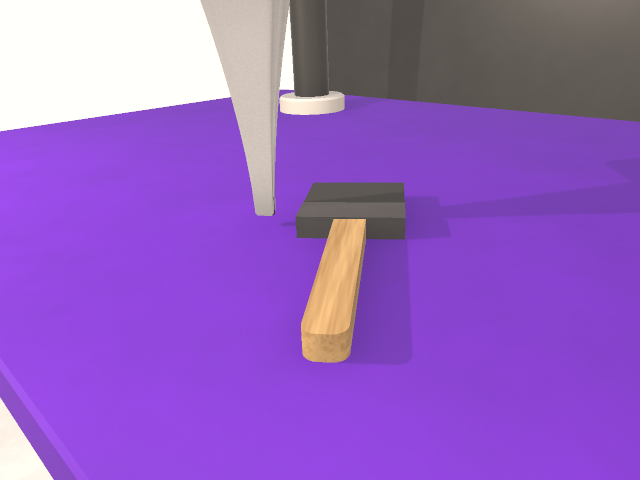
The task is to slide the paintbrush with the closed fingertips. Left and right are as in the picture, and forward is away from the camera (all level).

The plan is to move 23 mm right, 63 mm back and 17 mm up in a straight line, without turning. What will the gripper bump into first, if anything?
Nothing
